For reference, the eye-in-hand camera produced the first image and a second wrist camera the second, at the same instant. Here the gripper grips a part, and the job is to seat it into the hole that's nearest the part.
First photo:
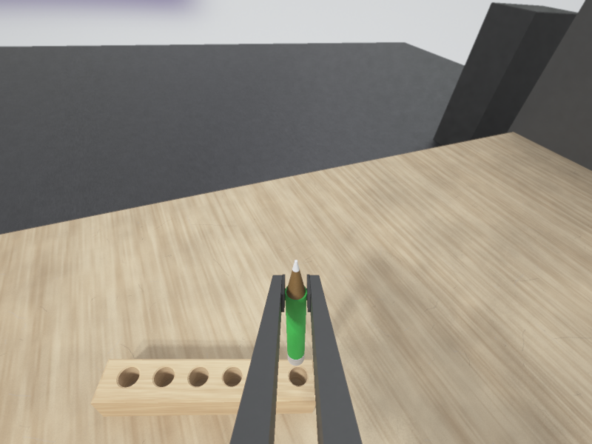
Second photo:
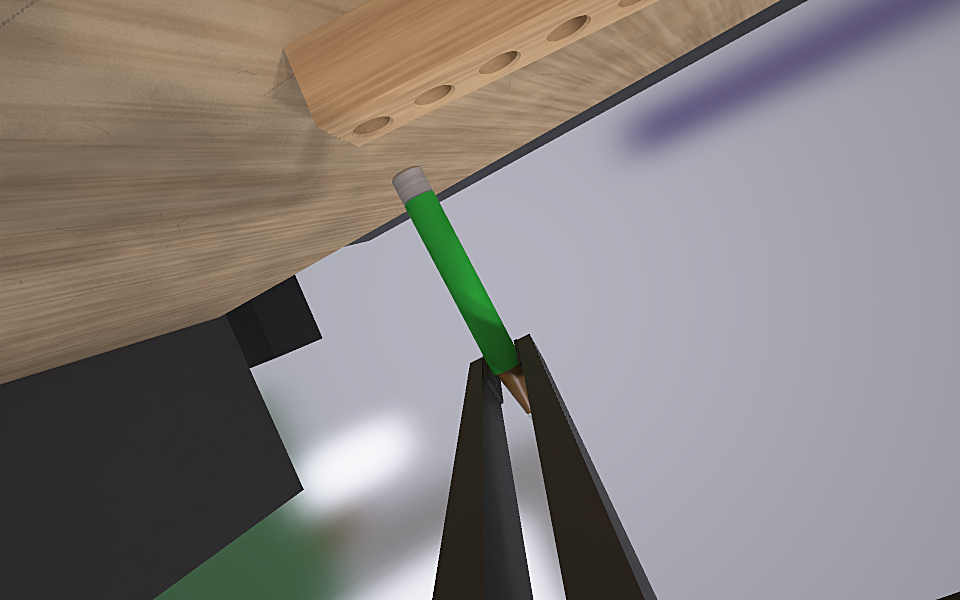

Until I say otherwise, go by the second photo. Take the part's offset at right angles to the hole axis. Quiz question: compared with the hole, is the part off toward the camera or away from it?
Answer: Away from it
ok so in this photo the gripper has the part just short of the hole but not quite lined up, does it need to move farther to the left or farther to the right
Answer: farther to the left
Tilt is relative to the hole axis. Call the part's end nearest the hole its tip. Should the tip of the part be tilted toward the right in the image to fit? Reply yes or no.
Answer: yes
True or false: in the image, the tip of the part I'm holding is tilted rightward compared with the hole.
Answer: False
